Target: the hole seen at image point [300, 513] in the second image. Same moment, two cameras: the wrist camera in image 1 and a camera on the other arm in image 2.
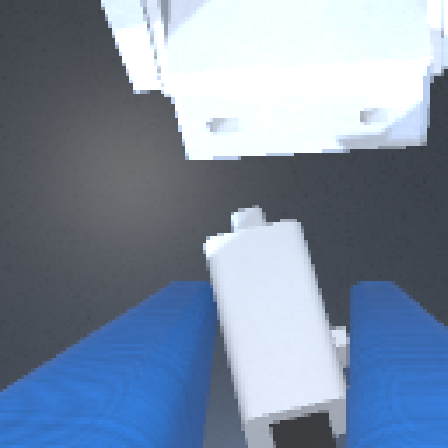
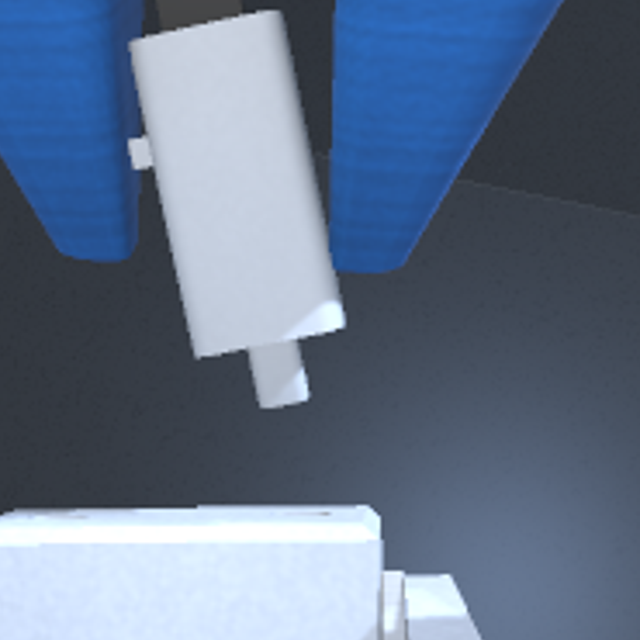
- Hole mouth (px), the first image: (226, 125)
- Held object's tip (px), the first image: (247, 215)
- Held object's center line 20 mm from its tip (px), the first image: (280, 349)
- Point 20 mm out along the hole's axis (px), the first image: (227, 273)
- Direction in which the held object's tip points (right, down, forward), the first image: [-0.25, -0.75, 0.61]
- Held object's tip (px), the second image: (284, 402)
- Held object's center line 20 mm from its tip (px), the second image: (232, 154)
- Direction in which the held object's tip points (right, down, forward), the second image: [0.19, 0.94, 0.28]
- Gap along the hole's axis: 8.2 mm
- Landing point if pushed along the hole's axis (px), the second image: (286, 505)
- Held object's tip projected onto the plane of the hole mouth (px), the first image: (246, 159)
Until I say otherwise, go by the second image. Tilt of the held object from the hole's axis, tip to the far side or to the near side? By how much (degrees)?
9° to the far side
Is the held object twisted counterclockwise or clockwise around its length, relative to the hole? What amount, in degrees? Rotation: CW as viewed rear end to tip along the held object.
Unclear from this view: somewhere between 10° clockwise and 22° counterclockwise. I'd look again from closer, or from another side.
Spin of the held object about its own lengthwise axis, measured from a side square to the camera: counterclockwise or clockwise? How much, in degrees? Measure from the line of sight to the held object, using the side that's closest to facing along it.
Can't tell exactly from this view: probably between 29° clockwise and 3° counterclockwise. A closer look or another angle would help.
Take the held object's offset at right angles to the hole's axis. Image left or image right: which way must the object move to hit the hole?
Image right
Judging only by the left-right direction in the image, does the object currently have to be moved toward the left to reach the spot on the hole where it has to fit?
No
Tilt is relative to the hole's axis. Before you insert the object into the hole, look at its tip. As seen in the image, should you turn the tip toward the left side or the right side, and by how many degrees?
The left side, 11 degrees
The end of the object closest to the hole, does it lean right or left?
It leans right.
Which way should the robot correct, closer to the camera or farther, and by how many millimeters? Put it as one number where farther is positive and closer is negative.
-8.0 mm
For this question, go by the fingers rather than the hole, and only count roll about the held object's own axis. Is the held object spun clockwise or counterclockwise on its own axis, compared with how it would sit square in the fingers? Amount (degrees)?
Hard to tell from this view: somewhere between 21° clockwise and 11° counterclockwise. I'd look again from closer, or from another side.
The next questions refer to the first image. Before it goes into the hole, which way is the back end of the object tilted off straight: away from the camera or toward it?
The back end is tilted 10° toward the camera.
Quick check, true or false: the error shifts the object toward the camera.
False
